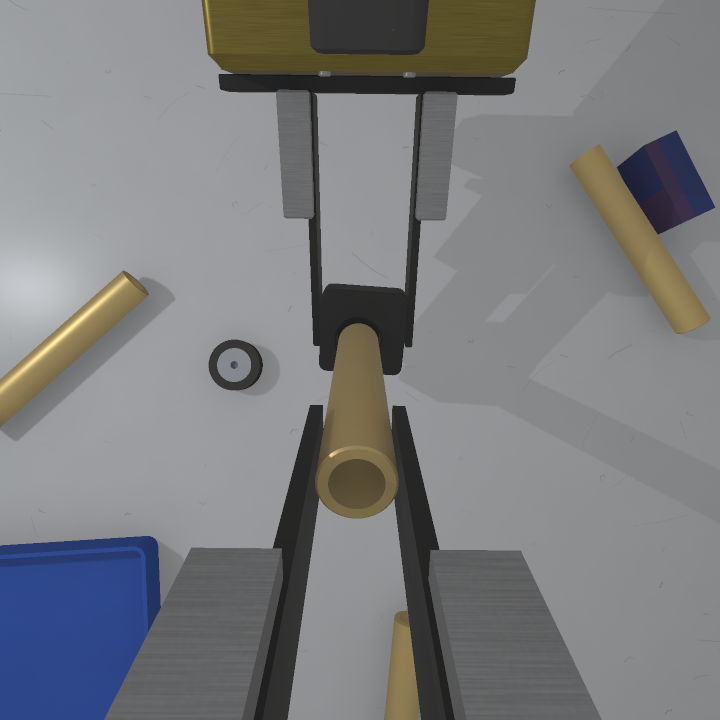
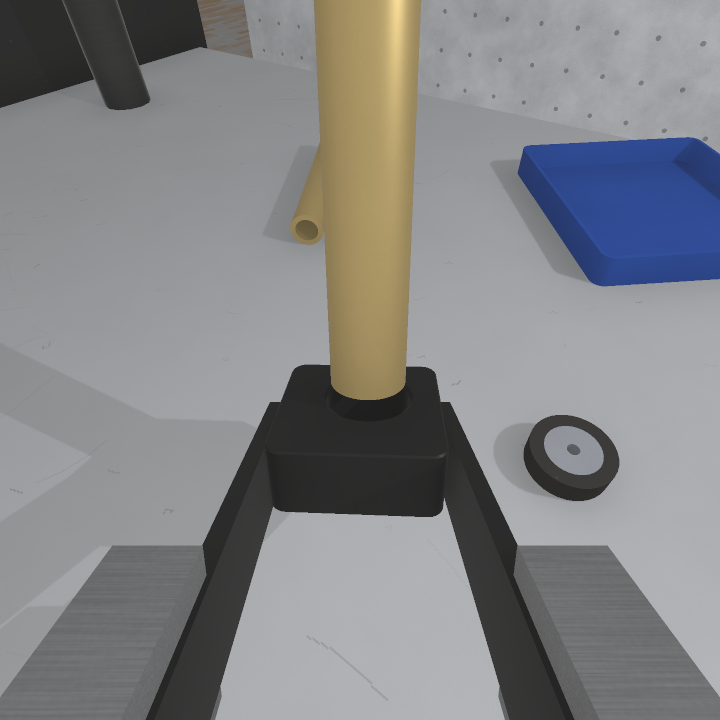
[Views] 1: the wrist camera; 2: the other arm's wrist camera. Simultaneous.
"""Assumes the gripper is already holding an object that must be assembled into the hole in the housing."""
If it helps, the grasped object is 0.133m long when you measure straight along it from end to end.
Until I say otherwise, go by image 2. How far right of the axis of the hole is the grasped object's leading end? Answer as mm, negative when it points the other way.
0.0
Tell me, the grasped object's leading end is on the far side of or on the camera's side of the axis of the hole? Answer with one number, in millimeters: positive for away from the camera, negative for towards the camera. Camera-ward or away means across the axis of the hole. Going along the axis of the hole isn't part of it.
0.0
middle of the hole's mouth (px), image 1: [358, 340]
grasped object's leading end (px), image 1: [358, 342]
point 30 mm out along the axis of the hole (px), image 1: [358, 356]
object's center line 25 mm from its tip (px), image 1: [358, 356]
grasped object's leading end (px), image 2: [368, 380]
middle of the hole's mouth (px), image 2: [368, 395]
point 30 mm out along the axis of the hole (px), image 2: [368, 296]
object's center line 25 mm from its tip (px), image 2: [368, 296]
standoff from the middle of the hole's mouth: 5.1 mm
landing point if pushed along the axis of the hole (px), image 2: [368, 395]
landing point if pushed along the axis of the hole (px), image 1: [358, 340]
